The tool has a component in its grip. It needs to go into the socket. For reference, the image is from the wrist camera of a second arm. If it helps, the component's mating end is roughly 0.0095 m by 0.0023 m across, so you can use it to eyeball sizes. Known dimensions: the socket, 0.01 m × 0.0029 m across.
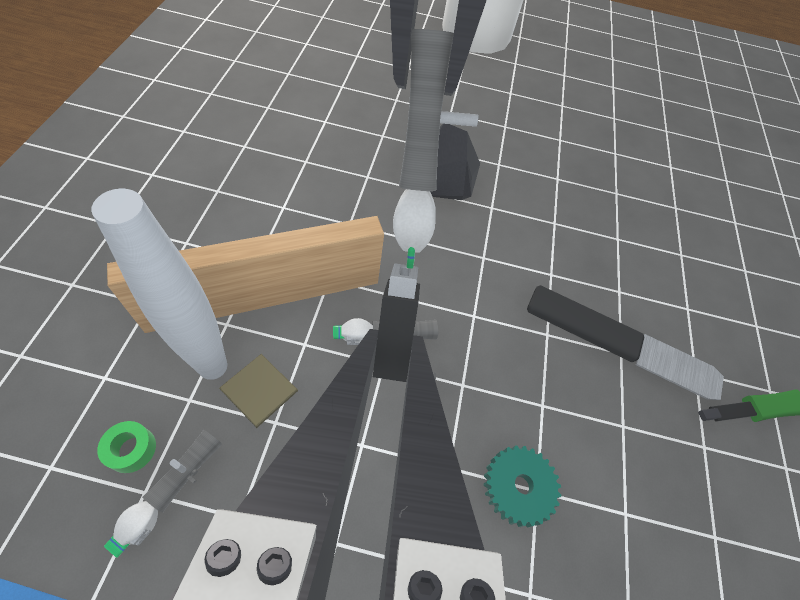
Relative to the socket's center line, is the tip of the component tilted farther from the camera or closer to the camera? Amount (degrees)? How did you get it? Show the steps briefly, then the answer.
If it were straight, the component would be seen about 74° from end-on
It's seen about 71° from end-on
Its tail end leans 74 - 71 = 3° closer to the camera, so its tip points farther from the camera
=> 3° farther
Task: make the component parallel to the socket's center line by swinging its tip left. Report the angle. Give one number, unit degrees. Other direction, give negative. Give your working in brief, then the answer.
Tip at [410, 264]
50 mm back along its center line: [425, 107]
If it were straight, that would be at [432, 108]
The difference has a component of 7.1 px left
At about 3.29 px/mm, that's 7.1 / 3.29 = 2.2 mm
Its tail end leans asin(2.2 / 50) = 3° that way, so its tip points right
=> 3
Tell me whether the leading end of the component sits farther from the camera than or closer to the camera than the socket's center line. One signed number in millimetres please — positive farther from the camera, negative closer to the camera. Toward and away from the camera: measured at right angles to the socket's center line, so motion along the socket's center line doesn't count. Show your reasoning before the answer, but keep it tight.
Tip at [410, 264], socket at [405, 271]
Gap along the axis ≈ 0.5 mm
Pushed straight in, it lands at [410, 265]
Its miss has a component of 6.2 px farther from the camera
Scale that way ≈ 0.82 px/mm
Offset = 6.2 / 0.82 = 7.6 mm
=> 7.6
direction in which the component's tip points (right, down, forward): [-0.08, 0.91, 0.40]
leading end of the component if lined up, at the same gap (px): [405, 269]
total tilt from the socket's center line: 4°
